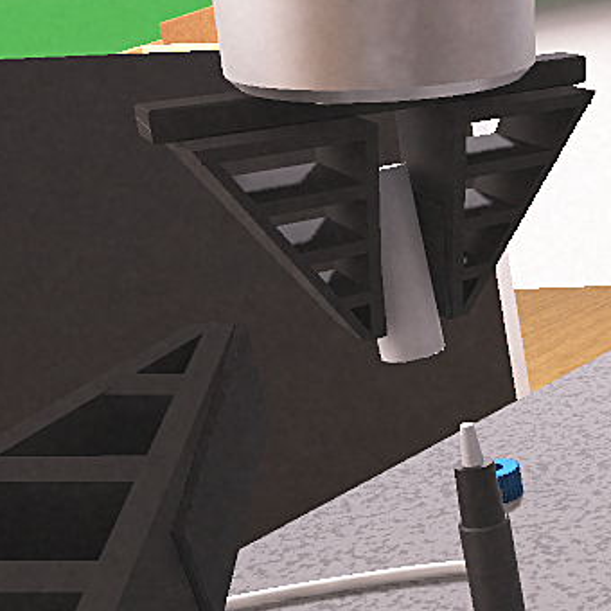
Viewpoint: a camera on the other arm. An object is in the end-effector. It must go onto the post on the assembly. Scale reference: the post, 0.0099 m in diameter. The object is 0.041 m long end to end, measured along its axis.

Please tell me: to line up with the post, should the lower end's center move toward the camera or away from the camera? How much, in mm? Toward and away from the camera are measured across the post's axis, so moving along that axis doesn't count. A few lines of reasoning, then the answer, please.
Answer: Lower end at (413, 353), post at (466, 424)
Gap along the axis ≈ 15.5 mm
Pushed straight on, it lands at (425, 419)
Its miss has a component of 12.9 px away from the camera
Scale that way ≈ 1.26 px/mm
Offset = 12.9 / 1.26 = 10.2 mm
=> 10.2 mm toward

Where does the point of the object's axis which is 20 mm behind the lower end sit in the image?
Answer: (394, 265)

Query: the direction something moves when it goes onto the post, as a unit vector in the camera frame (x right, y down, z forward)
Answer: [0.16, 0.96, 0.24]

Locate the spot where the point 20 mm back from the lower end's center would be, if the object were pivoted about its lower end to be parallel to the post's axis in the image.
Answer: (396, 264)
